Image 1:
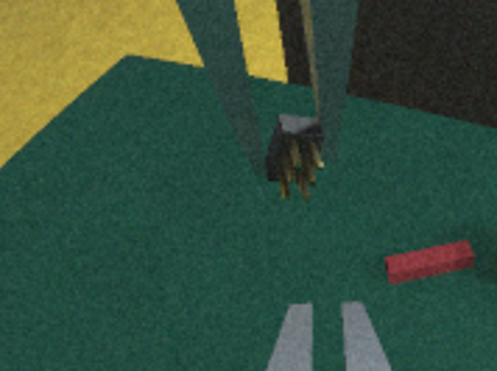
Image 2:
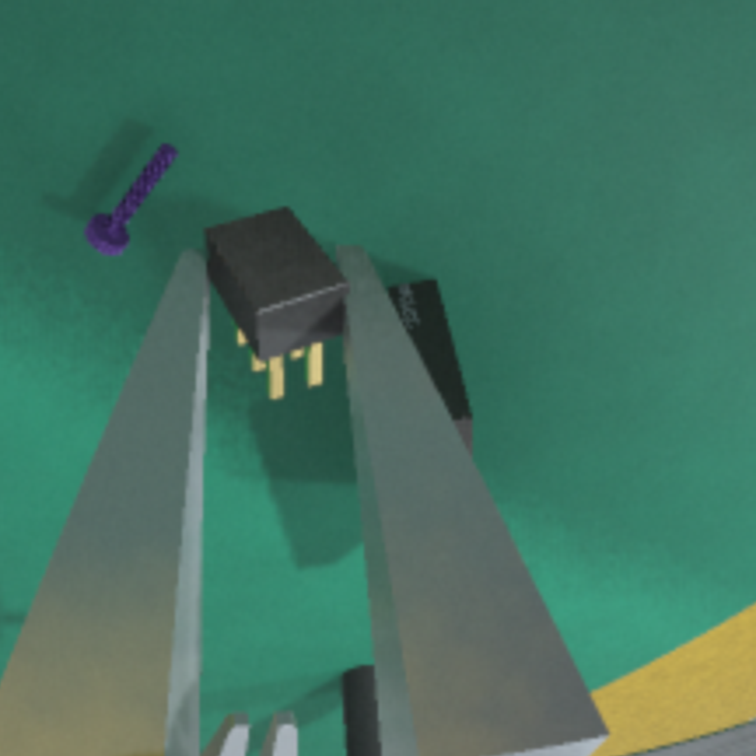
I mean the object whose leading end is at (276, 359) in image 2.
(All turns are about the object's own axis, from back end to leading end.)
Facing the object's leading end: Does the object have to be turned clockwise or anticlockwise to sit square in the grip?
anticlockwise

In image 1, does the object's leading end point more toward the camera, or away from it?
toward
